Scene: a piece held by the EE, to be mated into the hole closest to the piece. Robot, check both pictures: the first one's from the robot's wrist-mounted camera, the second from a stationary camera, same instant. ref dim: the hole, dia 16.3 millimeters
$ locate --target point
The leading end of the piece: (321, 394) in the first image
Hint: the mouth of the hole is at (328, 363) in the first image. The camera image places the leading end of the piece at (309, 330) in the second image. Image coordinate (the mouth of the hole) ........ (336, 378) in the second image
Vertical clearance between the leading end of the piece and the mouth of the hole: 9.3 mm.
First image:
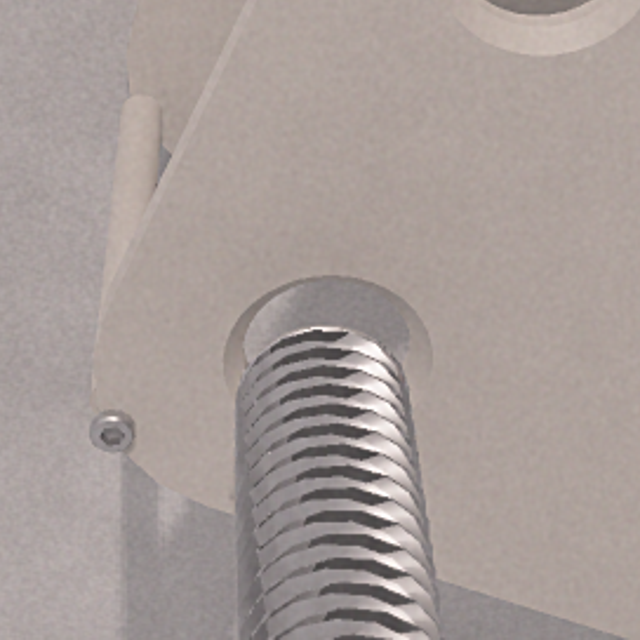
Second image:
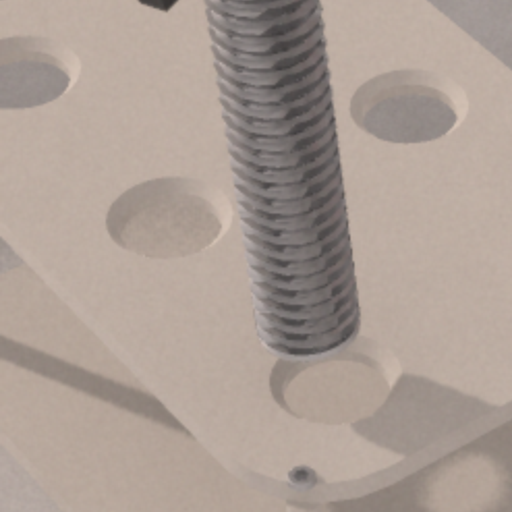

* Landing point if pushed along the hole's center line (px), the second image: (313, 374)
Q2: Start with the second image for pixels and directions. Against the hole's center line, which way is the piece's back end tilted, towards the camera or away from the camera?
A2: Away
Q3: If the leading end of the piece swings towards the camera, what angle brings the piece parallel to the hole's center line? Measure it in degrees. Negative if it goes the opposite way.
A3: -2.8
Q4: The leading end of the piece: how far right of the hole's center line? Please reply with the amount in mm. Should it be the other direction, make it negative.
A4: -3.4
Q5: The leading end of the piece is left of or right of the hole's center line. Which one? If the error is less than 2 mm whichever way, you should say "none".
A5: Left
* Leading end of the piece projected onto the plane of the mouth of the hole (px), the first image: (318, 333)
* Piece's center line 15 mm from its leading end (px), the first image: (329, 496)
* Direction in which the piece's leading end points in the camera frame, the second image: [-0.02, 0.77, 0.64]
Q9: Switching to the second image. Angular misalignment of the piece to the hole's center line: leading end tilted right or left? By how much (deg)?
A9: 2.5 degrees right
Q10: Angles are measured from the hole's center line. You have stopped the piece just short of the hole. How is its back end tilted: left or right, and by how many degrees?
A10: Left, 2.5°
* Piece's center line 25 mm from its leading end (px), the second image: (291, 201)
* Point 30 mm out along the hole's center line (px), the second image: (325, 232)
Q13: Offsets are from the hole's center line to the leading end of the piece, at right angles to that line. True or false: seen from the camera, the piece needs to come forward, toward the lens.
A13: True
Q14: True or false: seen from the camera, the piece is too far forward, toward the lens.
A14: False
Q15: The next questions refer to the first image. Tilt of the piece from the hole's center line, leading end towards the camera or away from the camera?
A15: Away
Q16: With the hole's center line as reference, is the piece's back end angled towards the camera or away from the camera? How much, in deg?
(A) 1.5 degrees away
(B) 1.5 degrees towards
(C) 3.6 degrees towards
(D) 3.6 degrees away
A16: C
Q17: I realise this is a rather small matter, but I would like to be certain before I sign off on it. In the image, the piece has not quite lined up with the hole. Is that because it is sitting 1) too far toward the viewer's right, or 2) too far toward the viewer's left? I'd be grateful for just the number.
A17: 2
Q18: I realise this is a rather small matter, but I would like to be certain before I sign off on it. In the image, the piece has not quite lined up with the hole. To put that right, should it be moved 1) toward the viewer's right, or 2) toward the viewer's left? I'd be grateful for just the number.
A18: 1
